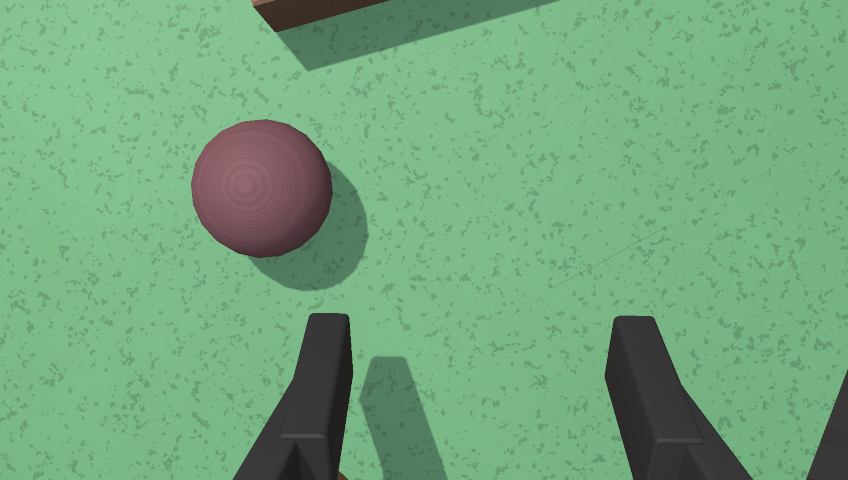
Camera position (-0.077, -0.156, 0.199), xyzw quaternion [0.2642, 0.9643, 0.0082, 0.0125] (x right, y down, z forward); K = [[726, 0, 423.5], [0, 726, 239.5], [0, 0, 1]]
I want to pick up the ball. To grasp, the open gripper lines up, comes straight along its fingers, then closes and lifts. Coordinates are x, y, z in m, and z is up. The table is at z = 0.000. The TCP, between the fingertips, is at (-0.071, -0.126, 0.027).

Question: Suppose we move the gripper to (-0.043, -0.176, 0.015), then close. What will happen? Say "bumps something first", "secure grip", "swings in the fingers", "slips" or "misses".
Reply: secure grip
